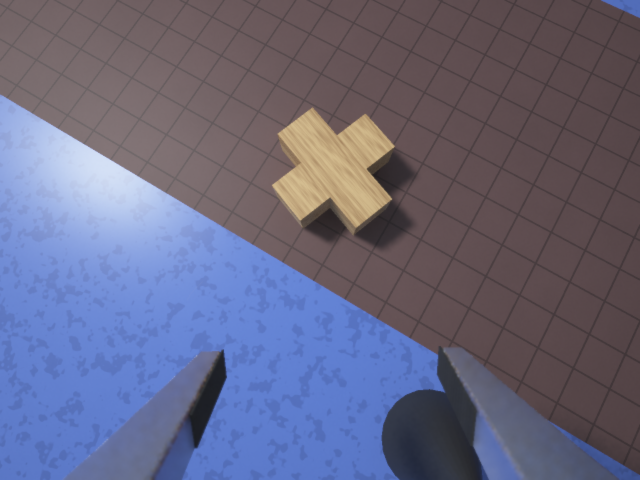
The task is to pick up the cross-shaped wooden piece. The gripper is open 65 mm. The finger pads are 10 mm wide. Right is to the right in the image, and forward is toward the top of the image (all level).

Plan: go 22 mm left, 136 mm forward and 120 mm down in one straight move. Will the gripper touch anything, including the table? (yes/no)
yes
